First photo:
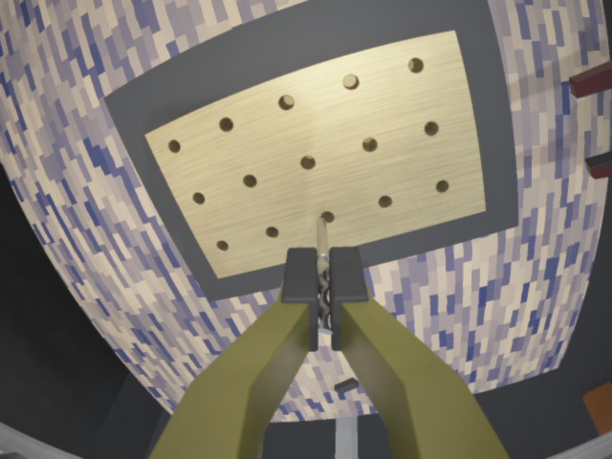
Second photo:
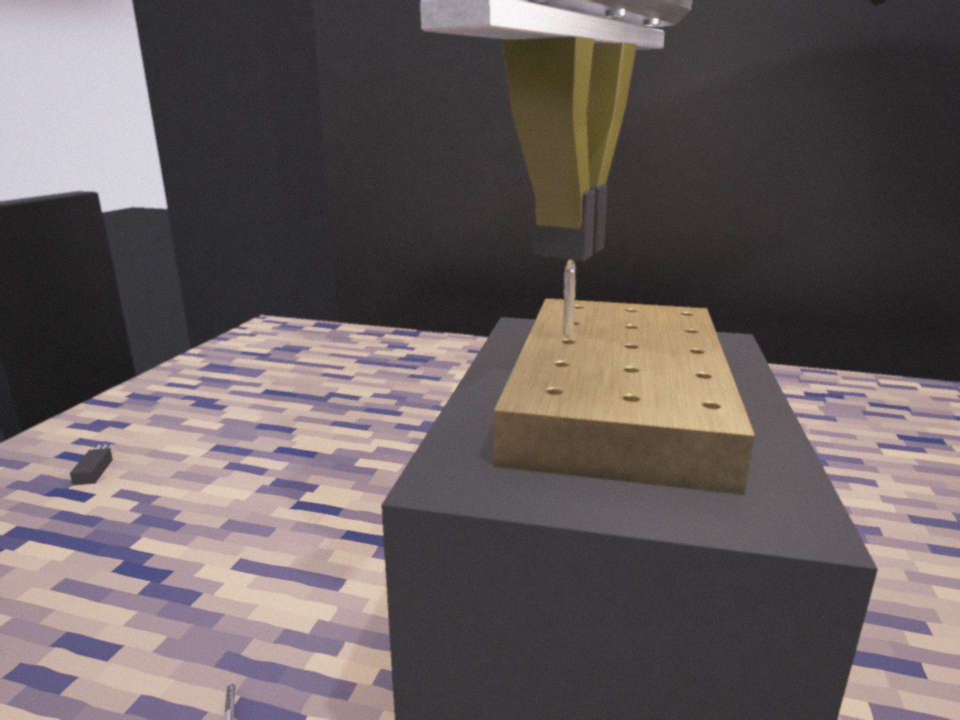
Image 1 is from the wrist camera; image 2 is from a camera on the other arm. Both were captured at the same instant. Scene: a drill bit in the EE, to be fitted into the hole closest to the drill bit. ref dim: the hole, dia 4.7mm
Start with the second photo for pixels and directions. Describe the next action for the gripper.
Swing the drill bit's rear end 2° to the far side, pivoting on its leading end. Shift the drill bit 2.1 mm to the near side. Then slide it straight in.
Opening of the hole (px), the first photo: (327, 217)
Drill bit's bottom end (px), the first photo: (321, 222)
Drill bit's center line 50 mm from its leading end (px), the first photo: (325, 326)
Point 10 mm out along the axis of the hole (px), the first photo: (326, 231)
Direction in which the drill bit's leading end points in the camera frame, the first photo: [0.03, -0.48, 0.87]
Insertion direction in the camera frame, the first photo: [0.07, -0.48, 0.87]
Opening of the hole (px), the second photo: (568, 341)
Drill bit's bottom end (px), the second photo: (568, 334)
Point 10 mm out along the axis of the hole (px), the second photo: (569, 313)
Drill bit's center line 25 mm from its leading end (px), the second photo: (570, 263)
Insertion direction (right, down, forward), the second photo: [-0.01, 0.94, 0.35]
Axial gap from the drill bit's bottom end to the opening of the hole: 1.8 mm
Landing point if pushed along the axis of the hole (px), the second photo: (567, 339)
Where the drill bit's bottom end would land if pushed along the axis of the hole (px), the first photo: (321, 219)
